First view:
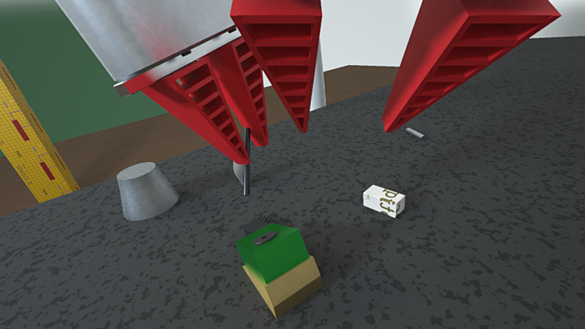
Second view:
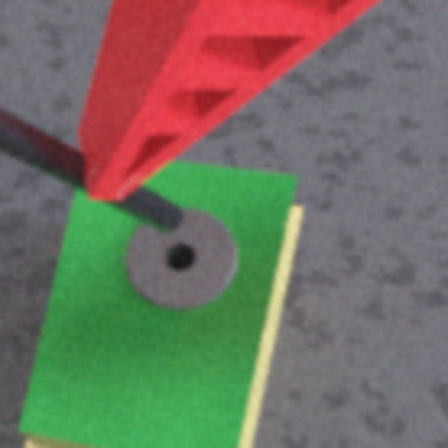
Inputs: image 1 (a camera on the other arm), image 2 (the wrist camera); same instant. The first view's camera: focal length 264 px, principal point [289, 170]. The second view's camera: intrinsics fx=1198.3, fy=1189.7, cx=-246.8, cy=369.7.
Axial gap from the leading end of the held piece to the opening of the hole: 29.5 mm
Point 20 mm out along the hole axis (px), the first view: [253, 208]
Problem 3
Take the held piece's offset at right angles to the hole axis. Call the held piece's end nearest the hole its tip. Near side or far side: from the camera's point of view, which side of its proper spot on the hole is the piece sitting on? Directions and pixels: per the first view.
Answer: Far side
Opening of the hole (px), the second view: [180, 256]
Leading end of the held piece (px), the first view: [246, 195]
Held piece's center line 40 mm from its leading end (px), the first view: [247, 136]
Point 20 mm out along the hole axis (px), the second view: [176, 217]
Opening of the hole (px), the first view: [264, 237]
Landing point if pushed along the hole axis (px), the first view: [263, 236]
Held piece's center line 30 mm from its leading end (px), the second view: [39, 149]
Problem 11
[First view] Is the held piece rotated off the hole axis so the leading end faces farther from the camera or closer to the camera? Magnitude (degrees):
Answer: Closer, 12 degrees
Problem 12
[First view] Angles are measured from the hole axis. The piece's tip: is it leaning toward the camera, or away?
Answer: toward
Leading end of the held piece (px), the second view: [168, 217]
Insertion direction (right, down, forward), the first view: [0.37, 0.93, 0.07]
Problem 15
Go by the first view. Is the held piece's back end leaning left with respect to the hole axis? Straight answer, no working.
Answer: No
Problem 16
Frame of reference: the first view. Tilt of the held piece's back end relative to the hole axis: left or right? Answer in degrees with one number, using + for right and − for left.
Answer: 23
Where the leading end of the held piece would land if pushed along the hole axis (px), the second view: [174, 276]
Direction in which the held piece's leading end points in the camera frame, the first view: [0.02, 0.98, -0.19]
